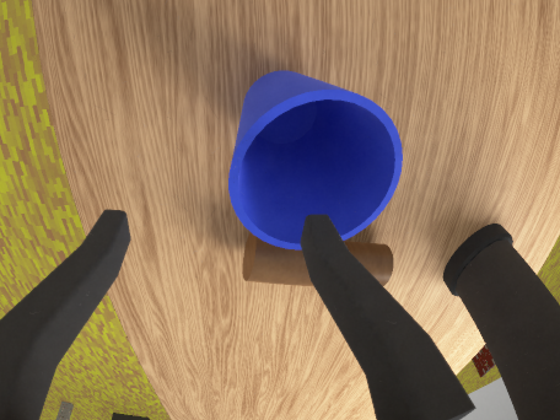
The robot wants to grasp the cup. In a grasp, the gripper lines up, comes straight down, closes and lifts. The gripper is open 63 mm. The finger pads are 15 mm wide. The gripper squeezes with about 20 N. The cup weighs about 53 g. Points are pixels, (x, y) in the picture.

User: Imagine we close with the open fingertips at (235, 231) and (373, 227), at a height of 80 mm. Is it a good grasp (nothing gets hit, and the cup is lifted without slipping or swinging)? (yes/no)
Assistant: no
